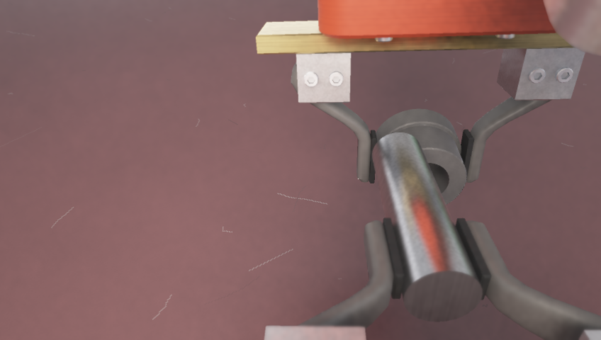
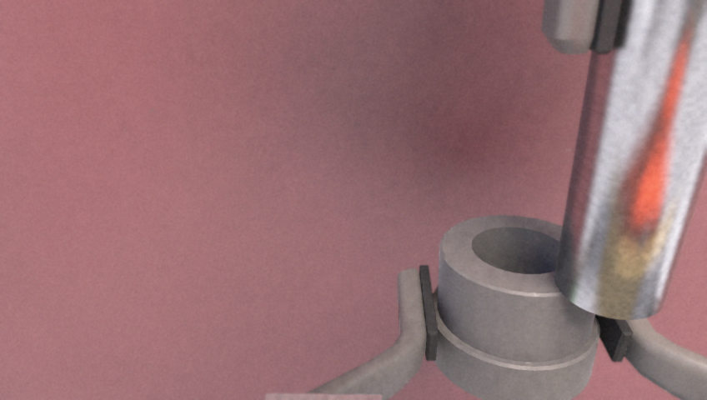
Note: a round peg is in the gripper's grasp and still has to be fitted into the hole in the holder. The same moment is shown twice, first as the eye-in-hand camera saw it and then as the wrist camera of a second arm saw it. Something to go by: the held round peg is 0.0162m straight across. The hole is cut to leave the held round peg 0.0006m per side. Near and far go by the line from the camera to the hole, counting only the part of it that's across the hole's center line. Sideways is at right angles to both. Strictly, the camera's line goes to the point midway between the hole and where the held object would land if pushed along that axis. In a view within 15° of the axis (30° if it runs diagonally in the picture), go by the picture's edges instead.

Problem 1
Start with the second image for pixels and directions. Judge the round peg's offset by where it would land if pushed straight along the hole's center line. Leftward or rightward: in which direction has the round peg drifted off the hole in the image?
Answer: Rightward

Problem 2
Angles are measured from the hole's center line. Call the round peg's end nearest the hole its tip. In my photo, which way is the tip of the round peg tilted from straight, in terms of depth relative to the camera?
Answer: Away from the camera

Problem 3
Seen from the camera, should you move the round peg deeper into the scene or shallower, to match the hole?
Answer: Deeper
